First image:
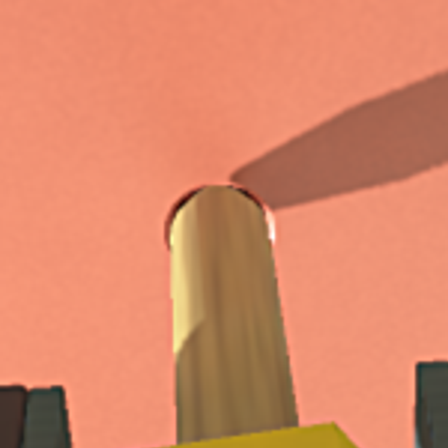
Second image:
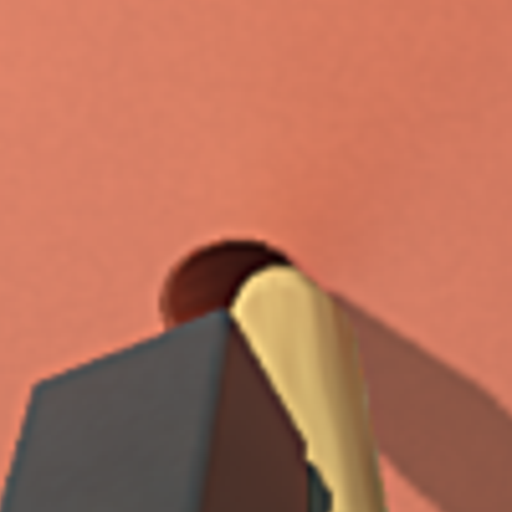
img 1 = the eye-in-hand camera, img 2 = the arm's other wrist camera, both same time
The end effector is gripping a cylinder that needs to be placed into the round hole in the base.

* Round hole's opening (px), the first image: (219, 231)
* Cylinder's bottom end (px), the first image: (218, 212)
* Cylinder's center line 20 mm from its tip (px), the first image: (228, 328)
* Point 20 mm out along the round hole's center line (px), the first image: (227, 369)
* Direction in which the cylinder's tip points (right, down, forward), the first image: [-0.04, -0.49, 0.87]
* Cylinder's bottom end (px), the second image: (280, 305)
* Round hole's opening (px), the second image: (238, 305)
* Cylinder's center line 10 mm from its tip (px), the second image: (295, 403)
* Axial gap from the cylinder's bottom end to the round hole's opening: 1.7 mm
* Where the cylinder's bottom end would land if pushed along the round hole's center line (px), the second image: (281, 289)
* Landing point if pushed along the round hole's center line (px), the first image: (217, 202)
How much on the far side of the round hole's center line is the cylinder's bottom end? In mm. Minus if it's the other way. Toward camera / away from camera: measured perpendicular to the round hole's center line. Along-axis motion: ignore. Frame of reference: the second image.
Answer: -1.2
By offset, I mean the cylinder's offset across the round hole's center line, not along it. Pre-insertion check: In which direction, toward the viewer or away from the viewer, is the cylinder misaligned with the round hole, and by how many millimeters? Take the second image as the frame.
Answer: Toward the viewer, 1.2 mm
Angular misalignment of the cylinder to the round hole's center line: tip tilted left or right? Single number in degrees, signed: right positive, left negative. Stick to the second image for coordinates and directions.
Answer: -5
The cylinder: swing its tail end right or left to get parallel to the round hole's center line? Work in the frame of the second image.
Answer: Left
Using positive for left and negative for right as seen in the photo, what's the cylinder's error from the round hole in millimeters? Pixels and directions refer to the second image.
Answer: -2.4 mm
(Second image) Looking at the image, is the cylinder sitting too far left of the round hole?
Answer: No
